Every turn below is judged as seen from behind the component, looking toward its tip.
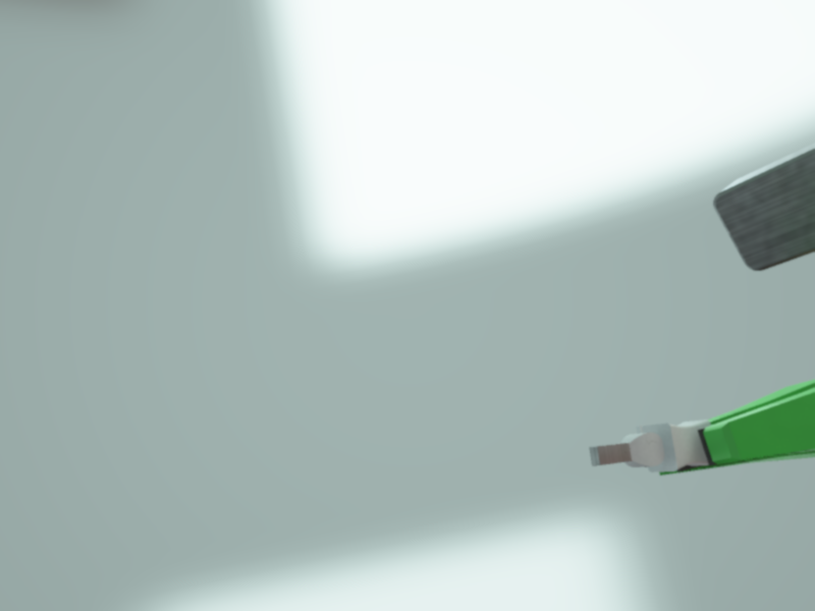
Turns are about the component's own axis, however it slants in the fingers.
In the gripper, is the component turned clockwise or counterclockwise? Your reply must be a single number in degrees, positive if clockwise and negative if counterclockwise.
-7
